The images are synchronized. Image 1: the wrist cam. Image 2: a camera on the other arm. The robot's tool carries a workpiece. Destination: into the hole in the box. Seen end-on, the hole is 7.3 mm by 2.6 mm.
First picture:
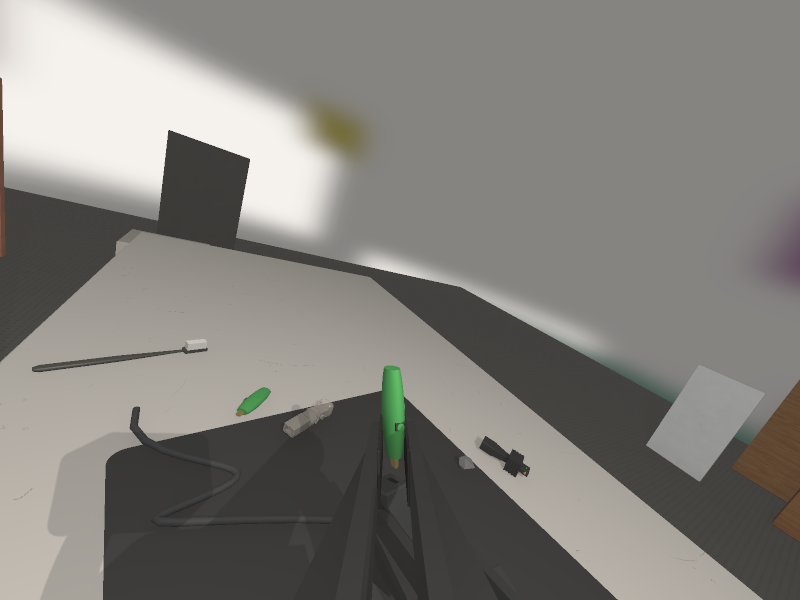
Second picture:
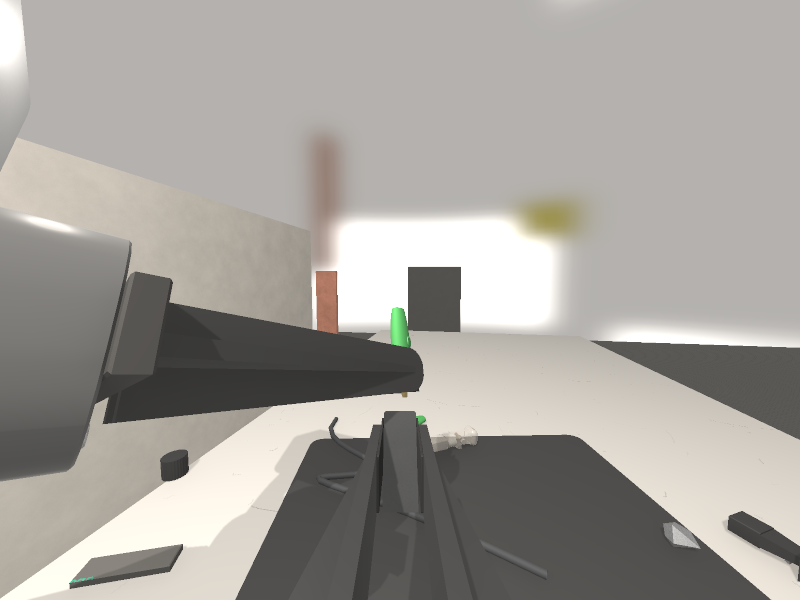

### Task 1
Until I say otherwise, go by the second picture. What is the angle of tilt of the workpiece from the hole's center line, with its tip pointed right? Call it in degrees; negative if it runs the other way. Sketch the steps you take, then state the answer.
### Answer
Tip at (404, 397)
30 mm back along its center line: (400, 342)
If it were straight, that would be at (404, 343)
The difference has a component of 3.6 px left
At about 1.75 px/mm, that's 3.6 / 1.75 = 2.1 mm
Its rear end leans asin(2.1 / 30) = 4° that way, so its tip points right
So: 4
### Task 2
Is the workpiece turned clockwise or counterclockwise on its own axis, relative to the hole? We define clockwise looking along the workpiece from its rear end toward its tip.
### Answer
Clockwise
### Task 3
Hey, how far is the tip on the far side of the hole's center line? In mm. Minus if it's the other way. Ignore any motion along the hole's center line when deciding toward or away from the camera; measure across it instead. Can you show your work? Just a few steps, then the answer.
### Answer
The second picture: tip at (404, 397), hole at (405, 411)
The first picture: tip at (394, 466), hole at (392, 480)
Let g be the gap along the axis, d the offset away from the second picture's camera, and s the offset to the right in the second picture
s ≈ -0.1 mm
In the second picture it looks 7.1 mm out along the axis: 1.0 g - 0.08 d = 7.1
In the first picture it looks 0.8 mm across the axis (right is positive): -0.65 d + 0.76 s = 0.8
Solving: g = 7.0 mm, d = -1.3 mm
So: -1.3
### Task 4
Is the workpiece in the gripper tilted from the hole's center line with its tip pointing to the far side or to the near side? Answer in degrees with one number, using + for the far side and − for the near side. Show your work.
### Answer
Tip at (404, 397)
30 mm back along its center line: (400, 342)
If it were straight, that would be at (404, 343)
The difference has a component of 1.2 px to the near side
At about 0.51 px/mm, that's 1.2 / 0.51 = 2.4 mm
Its rear end leans asin(2.4 / 30) = 5° that way, so its tip points to the far side
So: 5
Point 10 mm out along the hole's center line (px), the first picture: (392, 459)
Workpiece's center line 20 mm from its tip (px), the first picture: (393, 426)
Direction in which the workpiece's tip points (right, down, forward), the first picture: [0.02, 1.00, 0.00]
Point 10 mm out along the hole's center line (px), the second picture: (404, 392)
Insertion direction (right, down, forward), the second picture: [0.01, 0.91, -0.42]
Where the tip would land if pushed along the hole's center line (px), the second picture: (404, 411)
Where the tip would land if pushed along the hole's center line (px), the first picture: (394, 481)
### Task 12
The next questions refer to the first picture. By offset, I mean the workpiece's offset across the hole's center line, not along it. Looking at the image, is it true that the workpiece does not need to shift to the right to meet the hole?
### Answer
Yes
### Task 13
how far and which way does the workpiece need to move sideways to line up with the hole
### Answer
0.8 mm left
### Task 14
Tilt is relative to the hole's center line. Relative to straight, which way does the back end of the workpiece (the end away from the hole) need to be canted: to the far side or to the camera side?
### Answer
Far side
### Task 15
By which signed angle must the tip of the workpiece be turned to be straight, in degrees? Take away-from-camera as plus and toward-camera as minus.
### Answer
-6°
